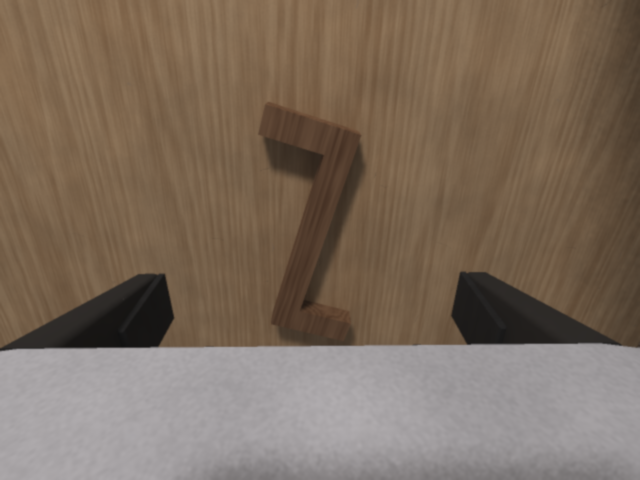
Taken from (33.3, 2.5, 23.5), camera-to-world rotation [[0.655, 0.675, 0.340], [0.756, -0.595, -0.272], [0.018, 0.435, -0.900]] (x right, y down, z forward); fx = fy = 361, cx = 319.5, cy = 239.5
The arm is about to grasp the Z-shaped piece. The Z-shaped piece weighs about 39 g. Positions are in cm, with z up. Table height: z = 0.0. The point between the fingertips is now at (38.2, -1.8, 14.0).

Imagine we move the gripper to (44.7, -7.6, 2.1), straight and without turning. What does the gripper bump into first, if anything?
Nothing

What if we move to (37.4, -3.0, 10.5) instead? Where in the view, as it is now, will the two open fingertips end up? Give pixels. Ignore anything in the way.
(167, 249) and (389, 248)

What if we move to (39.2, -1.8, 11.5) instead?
(214, 274) and (445, 273)
